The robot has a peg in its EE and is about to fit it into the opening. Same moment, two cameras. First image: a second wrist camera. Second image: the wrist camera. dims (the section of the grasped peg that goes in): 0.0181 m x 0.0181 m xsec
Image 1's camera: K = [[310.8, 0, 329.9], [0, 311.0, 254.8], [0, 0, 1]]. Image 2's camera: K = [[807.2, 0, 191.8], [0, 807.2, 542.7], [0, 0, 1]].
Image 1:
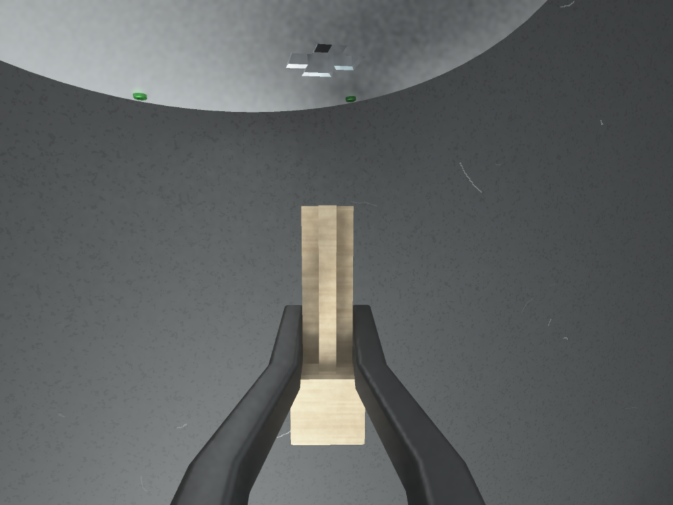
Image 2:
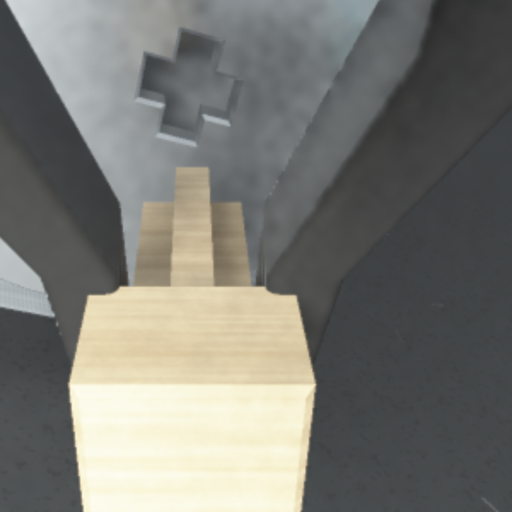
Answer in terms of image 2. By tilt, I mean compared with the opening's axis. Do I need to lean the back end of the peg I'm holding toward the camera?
No.
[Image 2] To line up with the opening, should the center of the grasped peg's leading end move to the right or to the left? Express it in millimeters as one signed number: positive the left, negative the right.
-4
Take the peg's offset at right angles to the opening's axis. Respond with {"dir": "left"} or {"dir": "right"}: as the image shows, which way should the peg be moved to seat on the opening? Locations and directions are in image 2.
{"dir": "right"}
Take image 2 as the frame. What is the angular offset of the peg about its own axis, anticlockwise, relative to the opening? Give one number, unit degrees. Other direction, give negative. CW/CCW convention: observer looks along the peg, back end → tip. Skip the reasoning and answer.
+15
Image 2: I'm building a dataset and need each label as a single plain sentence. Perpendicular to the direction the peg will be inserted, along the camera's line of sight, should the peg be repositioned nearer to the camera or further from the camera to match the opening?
It should be repositioned nearer to the camera.
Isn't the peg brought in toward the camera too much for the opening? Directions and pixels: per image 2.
No
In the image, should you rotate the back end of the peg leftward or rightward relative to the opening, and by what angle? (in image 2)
Rightward, 3°
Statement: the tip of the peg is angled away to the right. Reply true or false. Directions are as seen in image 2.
true
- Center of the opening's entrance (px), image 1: (324, 62)
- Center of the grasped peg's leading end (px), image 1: (327, 206)
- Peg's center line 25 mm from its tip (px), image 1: (327, 275)
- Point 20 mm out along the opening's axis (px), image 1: (329, 132)
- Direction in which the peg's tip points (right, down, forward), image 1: [0.00, -0.99, -0.11]
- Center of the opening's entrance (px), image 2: (188, 90)
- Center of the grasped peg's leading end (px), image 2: (192, 218)
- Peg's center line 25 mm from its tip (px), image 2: (192, 273)
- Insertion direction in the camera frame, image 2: [-0.07, -0.72, 0.69]
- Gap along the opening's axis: 43 mm
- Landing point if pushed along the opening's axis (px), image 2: (179, 132)
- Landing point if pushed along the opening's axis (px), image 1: (318, 73)
